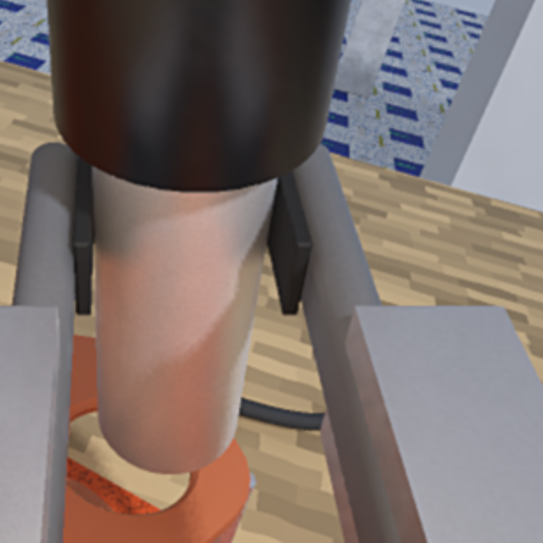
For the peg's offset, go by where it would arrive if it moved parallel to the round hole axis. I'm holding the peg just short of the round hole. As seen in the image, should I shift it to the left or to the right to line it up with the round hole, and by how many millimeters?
To the left, 6.3 mm
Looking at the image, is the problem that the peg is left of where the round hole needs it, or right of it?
It's right of it.
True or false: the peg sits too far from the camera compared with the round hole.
True
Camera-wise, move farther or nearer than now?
Nearer
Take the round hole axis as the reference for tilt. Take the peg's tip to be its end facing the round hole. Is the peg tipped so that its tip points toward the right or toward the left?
Its tip points toward the right.
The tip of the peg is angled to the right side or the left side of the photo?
It is angled to the right side.
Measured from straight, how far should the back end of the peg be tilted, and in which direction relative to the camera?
13°, away from the camera
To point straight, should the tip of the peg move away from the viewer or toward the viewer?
toward
